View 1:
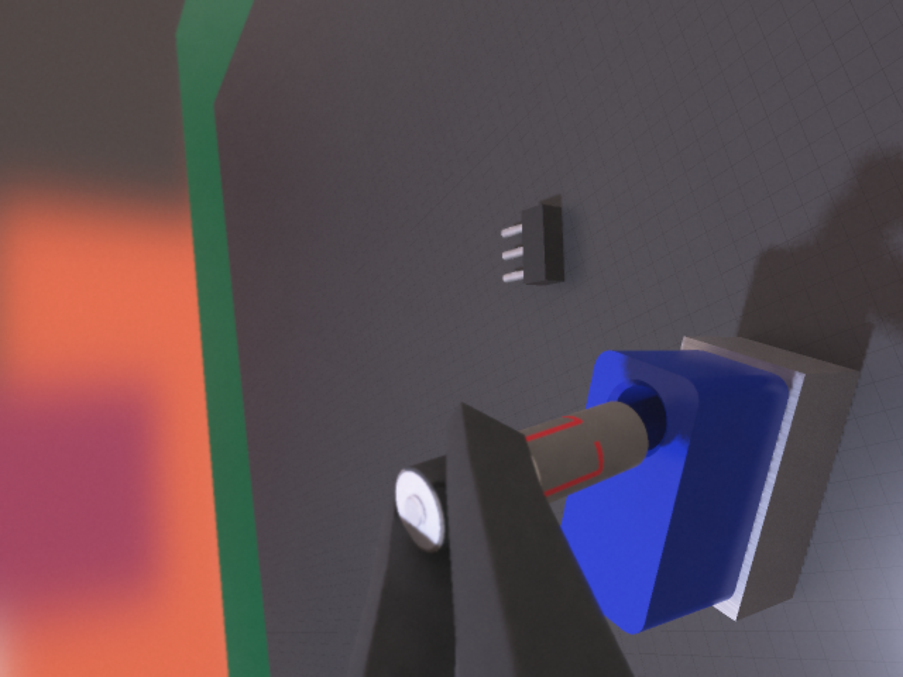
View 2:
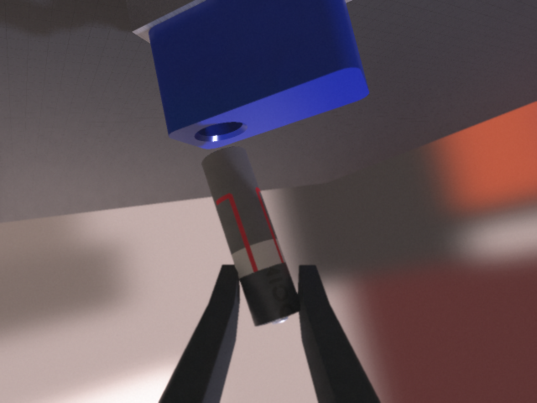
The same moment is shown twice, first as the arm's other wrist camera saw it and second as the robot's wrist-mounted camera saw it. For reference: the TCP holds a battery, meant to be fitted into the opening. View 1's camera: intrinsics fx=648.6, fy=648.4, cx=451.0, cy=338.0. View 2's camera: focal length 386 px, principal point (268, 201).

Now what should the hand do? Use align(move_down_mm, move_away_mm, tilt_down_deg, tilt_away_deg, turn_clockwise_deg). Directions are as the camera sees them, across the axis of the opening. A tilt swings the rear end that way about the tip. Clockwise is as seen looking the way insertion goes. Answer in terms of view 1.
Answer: align(-3.9, 4.7, -10, -1, 0)
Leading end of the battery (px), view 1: (620, 434)
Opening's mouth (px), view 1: (634, 418)
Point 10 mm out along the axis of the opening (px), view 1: (610, 420)
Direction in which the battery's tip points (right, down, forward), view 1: [0.80, -0.16, 0.57]
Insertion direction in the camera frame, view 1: [0.83, 0.01, 0.56]
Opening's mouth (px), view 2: (221, 132)
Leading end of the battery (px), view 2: (223, 157)
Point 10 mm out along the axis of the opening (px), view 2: (226, 155)
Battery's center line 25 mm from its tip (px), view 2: (243, 215)
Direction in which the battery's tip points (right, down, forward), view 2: [-0.33, -0.92, 0.23]
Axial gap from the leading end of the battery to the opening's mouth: 12.0 mm
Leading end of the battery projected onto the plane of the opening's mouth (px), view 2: (217, 128)
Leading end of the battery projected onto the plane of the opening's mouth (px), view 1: (650, 431)
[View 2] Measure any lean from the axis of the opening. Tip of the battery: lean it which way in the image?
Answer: Right
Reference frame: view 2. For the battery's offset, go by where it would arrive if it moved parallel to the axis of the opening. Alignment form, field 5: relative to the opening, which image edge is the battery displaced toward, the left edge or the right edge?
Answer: Left edge
